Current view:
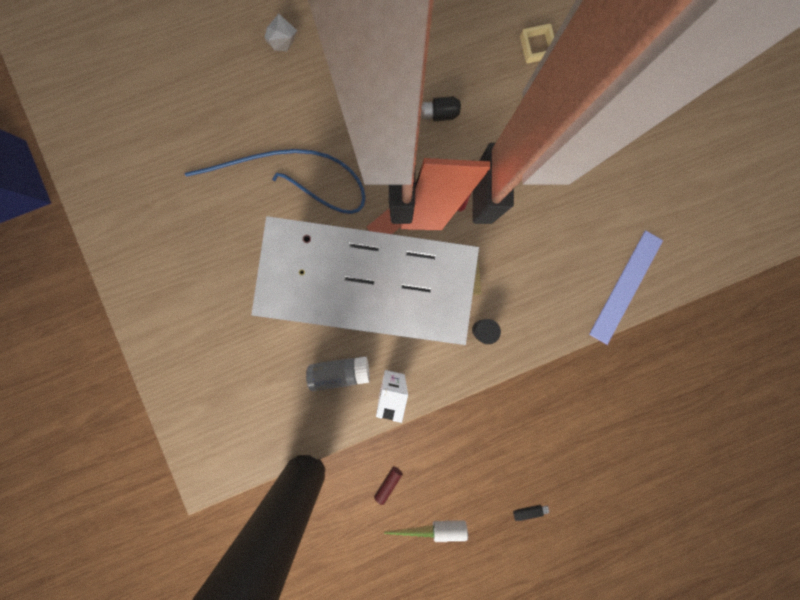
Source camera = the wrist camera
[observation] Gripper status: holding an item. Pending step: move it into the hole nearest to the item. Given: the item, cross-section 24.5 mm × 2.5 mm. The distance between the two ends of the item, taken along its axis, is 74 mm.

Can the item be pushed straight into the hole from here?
Not yet. Swing the item's upper end 5° left and 4° down in the image, pivoting on its leading end. Turn it 8° clockwise, as seen from its upper end. Shift the item 7 mm right and 4 mm down in the image. Then guide it straight in.
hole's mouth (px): (420, 255)
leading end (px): (421, 227)
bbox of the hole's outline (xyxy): [406, 251, 435, 259]
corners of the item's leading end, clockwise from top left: (401, 225), (441, 226), (441, 230), (401, 229)
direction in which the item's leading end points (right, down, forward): [-0.11, 0.08, 0.99]
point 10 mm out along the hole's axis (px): (421, 253)
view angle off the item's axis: 21°
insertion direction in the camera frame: [-0.02, 0.02, 1.00]
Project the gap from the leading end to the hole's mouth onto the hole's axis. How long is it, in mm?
Can't tell exactly when looking along the axis: roughly 56 to 83 mm. A look from the side would help.
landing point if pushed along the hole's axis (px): (412, 251)
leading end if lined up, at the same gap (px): (432, 233)
